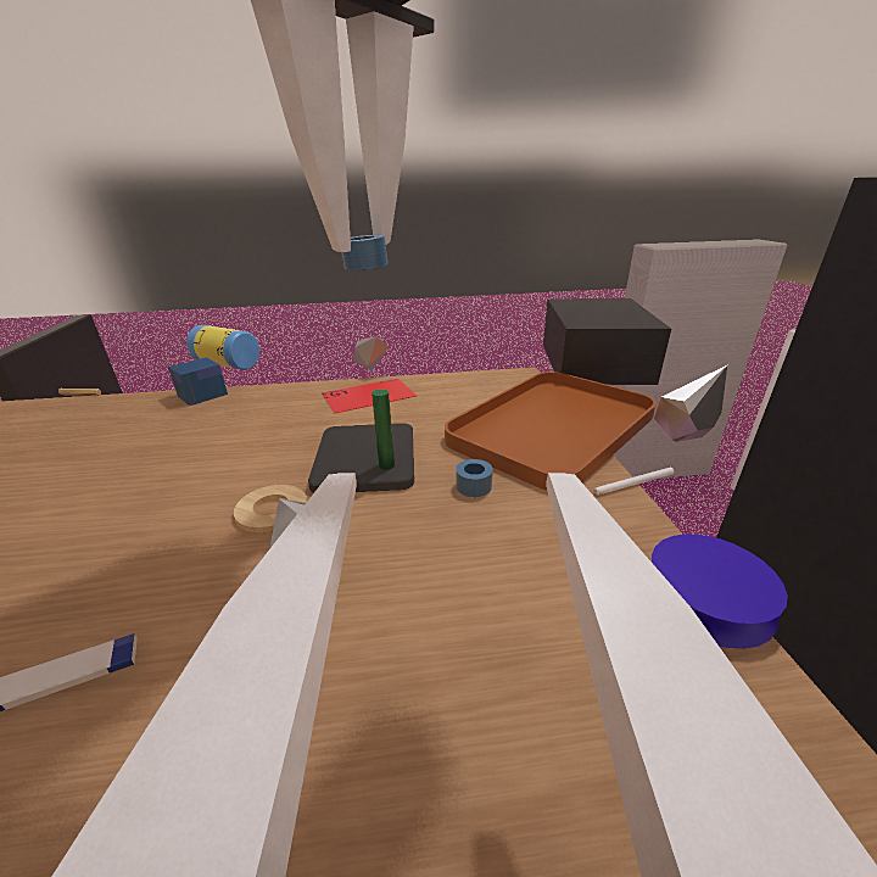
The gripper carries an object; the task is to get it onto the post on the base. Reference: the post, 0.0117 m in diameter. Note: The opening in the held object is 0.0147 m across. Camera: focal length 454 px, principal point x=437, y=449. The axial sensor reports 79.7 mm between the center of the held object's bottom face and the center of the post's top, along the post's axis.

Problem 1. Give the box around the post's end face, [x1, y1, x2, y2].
[371, 388, 388, 395]
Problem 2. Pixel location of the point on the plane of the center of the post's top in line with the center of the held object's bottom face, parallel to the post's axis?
x=378, y=391
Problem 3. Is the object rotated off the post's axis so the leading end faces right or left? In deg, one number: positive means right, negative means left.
+3.8
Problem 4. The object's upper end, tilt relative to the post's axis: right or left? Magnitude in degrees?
left, 3.8°
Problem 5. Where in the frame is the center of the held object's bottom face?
x=366, y=266
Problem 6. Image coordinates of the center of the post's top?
x=380, y=392
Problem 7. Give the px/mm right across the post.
1.5
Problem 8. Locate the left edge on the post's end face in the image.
x=371, y=393
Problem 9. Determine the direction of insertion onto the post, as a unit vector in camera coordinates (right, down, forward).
[0.02, 0.86, 0.51]
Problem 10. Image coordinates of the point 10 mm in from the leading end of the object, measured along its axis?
x=363, y=248
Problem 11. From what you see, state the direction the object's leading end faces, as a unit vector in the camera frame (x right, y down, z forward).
[0.09, 0.85, 0.52]
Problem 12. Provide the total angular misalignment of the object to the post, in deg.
3.8°
